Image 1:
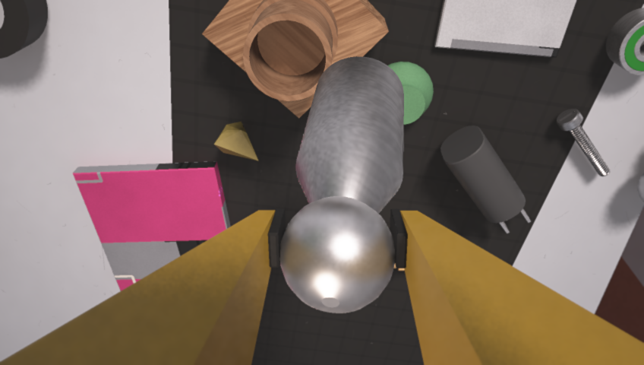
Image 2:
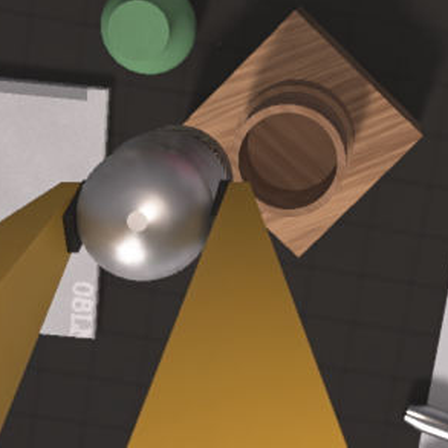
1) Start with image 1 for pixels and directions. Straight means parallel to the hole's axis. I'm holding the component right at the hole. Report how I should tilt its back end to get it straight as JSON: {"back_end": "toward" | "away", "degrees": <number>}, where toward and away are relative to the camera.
{"back_end": "toward", "degrees": 10}
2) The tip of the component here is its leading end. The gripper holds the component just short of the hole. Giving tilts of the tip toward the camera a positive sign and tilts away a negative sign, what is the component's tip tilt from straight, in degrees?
+10°
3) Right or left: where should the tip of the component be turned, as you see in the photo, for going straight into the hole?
left
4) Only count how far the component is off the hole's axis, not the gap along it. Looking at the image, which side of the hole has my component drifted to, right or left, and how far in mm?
Right, 25.4 mm
